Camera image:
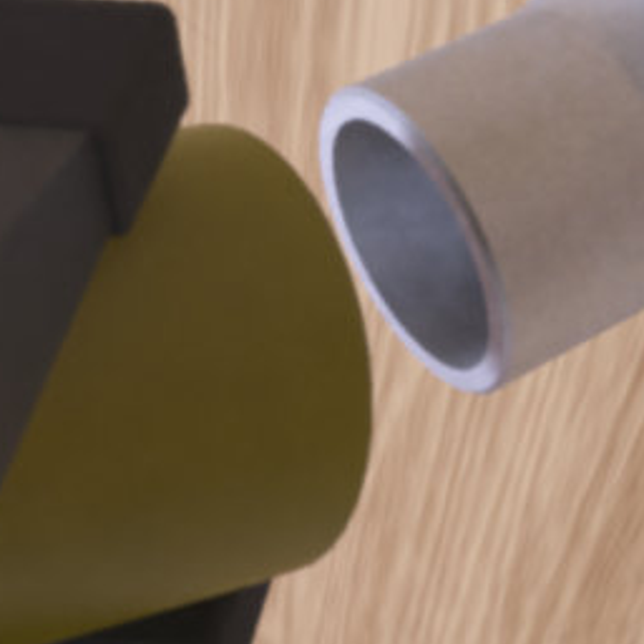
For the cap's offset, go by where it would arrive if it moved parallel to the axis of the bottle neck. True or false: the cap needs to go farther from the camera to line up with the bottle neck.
True

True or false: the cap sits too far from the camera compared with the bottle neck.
False

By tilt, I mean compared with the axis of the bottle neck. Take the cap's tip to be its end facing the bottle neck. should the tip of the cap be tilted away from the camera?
no

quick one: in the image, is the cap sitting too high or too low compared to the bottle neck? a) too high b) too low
b

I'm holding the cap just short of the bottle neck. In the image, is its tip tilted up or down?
Down

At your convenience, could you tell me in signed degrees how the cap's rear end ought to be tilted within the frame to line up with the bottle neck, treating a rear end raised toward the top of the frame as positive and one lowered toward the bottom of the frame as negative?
-13.6°

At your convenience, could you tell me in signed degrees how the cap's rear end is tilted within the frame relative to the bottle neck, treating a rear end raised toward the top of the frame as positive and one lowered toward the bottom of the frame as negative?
+13.6°
